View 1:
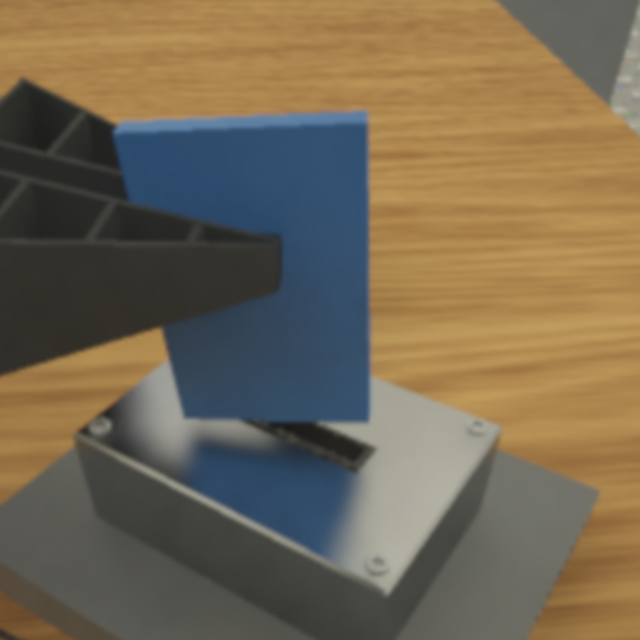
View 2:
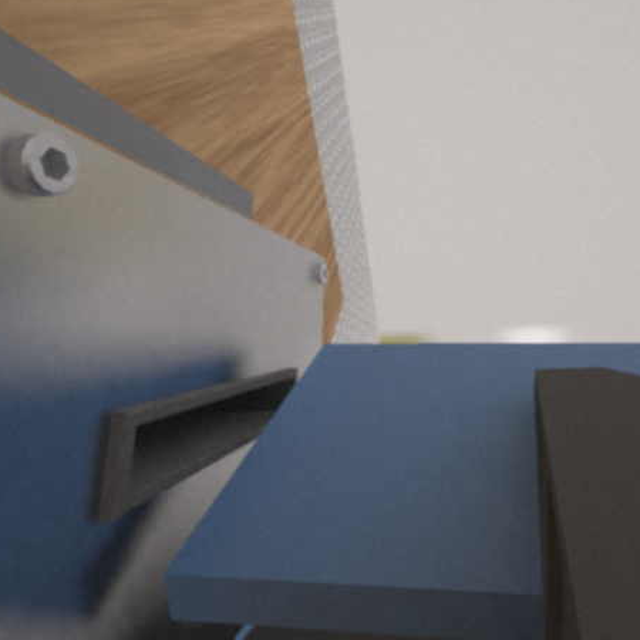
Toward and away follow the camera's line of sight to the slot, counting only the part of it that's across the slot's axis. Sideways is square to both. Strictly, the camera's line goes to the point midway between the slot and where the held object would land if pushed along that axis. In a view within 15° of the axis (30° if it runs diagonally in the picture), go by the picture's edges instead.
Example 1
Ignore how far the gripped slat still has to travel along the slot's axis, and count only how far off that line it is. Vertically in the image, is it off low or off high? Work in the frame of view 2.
Low

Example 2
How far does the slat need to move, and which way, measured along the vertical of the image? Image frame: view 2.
3.2 mm toward the top

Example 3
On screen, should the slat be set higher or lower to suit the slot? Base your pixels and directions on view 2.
higher

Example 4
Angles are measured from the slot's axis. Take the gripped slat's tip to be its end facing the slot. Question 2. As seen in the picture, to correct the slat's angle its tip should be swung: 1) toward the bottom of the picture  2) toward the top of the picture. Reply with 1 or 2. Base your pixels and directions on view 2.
1

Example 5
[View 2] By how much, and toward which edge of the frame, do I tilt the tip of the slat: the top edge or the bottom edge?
3° toward the bottom edge

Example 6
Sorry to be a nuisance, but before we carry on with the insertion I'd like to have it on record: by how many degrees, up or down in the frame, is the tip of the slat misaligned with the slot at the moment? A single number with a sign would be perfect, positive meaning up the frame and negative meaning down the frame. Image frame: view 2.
+3°

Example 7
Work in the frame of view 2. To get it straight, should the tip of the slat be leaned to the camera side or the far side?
Lean it 4° to the camera side.

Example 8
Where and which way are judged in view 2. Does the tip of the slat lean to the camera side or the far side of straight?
It leans to the far side, by 4°.

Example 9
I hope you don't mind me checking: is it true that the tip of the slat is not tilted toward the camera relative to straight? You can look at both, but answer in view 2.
Yes

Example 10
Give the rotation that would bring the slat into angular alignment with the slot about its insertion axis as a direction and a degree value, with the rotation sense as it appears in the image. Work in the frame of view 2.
clockwise 26 deg
